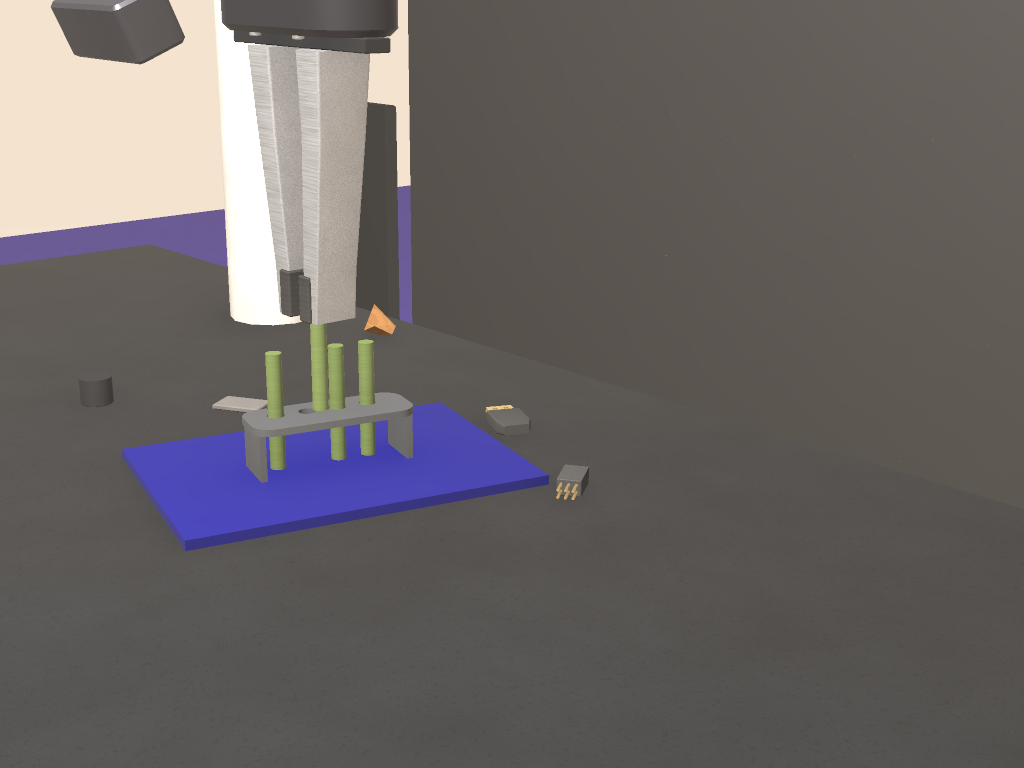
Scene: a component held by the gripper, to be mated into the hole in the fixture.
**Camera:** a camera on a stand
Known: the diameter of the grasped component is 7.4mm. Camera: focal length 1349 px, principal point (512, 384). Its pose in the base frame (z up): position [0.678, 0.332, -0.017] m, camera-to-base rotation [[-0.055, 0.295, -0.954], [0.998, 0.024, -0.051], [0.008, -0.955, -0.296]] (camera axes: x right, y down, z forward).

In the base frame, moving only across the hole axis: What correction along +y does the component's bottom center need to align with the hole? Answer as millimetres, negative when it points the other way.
-8.7

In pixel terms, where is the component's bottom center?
(320, 408)

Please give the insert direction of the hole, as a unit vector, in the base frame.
[0.00, 0.00, -1.00]

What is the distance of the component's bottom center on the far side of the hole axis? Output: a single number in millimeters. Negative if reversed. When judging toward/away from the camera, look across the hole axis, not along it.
-11.9

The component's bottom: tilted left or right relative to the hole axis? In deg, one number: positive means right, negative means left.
0

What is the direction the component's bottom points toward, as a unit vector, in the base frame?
[0.04, 0.00, -1.00]

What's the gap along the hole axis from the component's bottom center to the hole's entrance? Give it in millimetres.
4.8 mm

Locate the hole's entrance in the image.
(307, 411)

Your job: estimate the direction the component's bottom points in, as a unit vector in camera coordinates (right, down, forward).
[-0.01, 0.97, 0.26]

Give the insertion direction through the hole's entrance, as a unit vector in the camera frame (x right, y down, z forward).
[-0.01, 0.96, 0.30]

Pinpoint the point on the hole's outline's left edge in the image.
(298, 411)

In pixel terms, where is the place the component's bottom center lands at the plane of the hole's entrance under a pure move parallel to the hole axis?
(321, 418)
